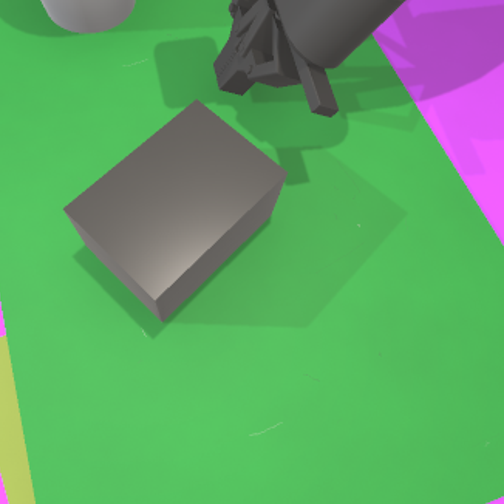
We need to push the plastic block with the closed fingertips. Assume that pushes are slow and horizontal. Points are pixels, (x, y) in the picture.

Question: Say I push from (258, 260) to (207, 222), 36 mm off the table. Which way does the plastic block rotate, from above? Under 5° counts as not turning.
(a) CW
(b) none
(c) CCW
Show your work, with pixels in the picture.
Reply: In the picture, it goes mostly left.
The center of mass is at (179, 212). Projected to the push's height, it's at (178, 200).
The push's line passes through the center of mass.
Pushing left, through the center of mass, slides it with almost no turn.
Answer: b
